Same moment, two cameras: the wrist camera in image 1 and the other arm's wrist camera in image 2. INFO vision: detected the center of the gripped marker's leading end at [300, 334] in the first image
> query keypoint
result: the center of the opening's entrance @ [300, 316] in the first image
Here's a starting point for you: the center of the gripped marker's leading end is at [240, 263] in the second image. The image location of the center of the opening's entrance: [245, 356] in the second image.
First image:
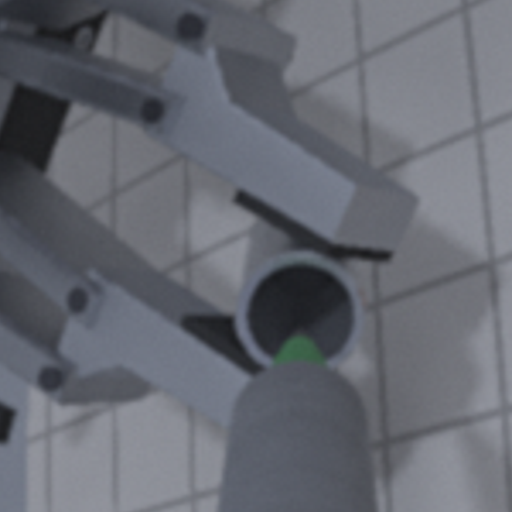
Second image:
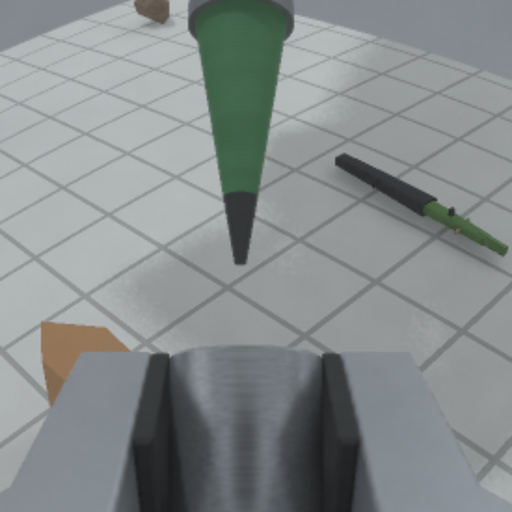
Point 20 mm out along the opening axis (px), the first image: [300, 355]
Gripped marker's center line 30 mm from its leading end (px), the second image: [240, 68]
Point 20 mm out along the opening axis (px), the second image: [245, 210]
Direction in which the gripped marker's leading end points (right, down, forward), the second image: [0.00, 1.00, -0.09]
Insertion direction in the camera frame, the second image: [0.00, 1.00, -0.09]
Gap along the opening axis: 12.4 mm
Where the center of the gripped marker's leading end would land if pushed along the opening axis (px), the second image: [240, 356]
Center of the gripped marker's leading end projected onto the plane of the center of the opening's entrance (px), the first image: [300, 311]
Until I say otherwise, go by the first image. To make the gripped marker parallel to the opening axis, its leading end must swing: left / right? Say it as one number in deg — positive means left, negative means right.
0
